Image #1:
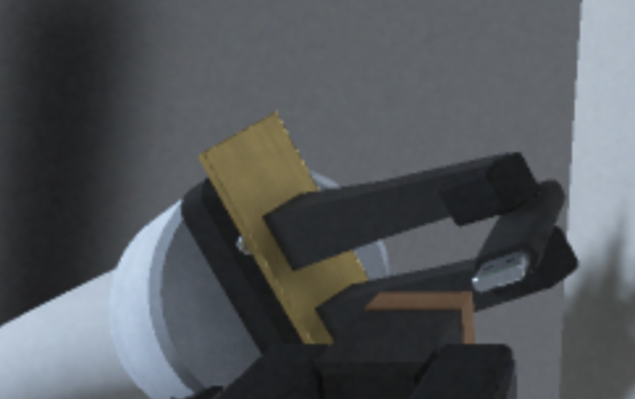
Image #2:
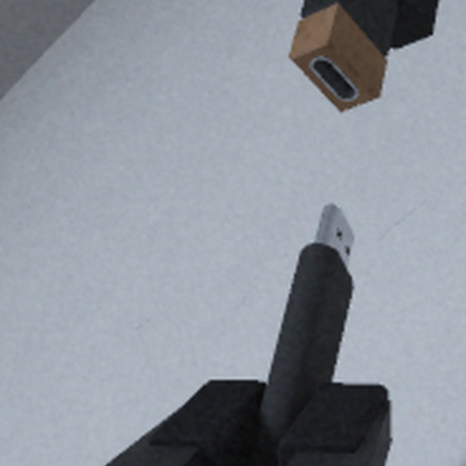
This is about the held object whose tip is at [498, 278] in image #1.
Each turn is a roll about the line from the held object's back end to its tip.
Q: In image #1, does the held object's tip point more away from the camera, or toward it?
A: Toward

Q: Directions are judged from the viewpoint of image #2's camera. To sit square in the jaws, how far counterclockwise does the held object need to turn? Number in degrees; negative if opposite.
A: -7
